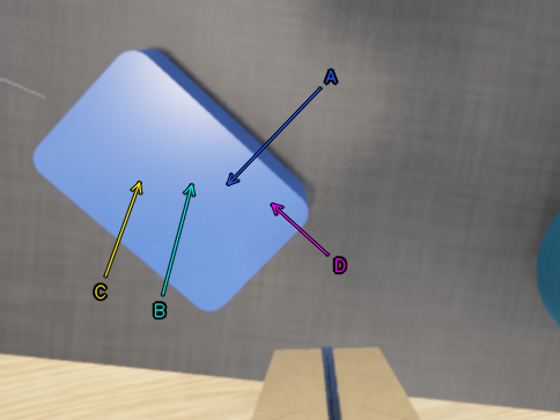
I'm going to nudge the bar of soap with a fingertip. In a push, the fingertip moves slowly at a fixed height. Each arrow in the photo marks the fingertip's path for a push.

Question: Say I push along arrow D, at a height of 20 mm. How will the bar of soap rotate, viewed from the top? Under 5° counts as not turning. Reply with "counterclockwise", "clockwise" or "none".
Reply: counterclockwise
